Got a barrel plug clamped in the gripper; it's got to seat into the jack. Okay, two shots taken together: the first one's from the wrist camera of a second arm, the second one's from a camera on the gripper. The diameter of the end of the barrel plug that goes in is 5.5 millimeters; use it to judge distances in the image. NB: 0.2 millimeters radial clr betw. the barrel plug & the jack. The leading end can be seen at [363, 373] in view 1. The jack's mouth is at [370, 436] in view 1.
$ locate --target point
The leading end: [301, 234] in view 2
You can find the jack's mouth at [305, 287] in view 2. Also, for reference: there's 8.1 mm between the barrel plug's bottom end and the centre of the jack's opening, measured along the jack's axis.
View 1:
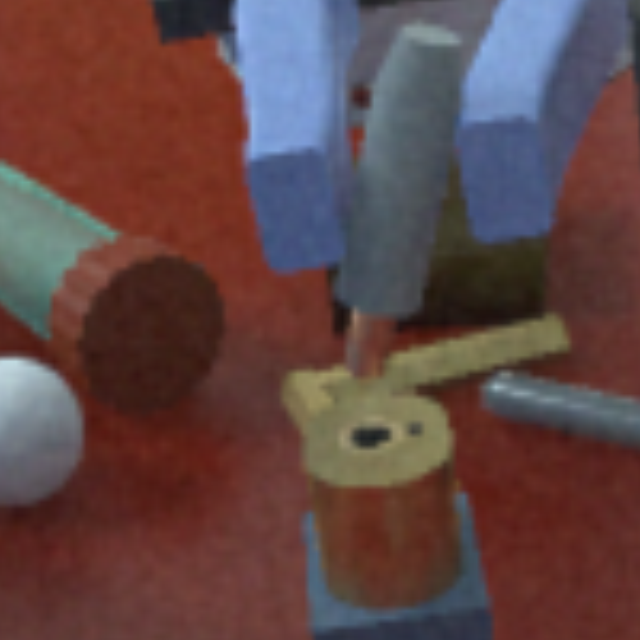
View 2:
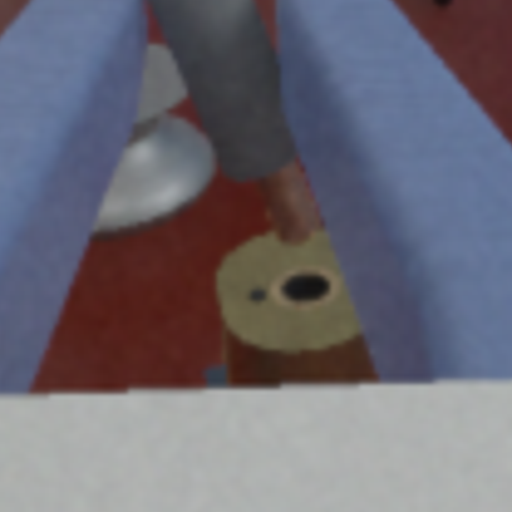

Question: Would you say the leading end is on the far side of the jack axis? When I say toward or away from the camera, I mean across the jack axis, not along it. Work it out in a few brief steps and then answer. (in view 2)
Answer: View 2: leading end at [301, 234], jack at [305, 287]
View 1: leading end at [363, 373], jack at [370, 436]
Let g be the gap along the axis, d the offset away from view 2's camera, and s the offset to the right in view 2
s ≈ 0.1 mm
In view 2 it looks 5.7 mm out along the axis: 0.83 g + 0.55 d = 5.7
In view 1 it looks 8.0 mm out along the axis: 0.87 g - 0.49 d + 0.07 s = 8.0
Solving: g = 8.1 mm, d = -1.9 mm
Answer: No
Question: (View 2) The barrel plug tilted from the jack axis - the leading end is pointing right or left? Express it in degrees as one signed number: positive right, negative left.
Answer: 16
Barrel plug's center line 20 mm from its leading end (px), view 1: [391, 231]
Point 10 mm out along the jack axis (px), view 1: [361, 367]
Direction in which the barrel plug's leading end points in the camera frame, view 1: [-0.24, 0.84, 0.49]
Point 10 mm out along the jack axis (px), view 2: [297, 209]
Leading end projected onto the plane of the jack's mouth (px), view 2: [307, 297]
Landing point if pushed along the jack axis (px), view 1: [370, 428]
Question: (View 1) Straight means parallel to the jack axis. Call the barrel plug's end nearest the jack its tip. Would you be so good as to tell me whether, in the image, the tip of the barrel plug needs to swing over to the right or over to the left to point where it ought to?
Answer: It needs to swing 16° over to the right.
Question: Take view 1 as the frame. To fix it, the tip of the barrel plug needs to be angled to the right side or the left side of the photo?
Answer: It needs to be angled to the right side.
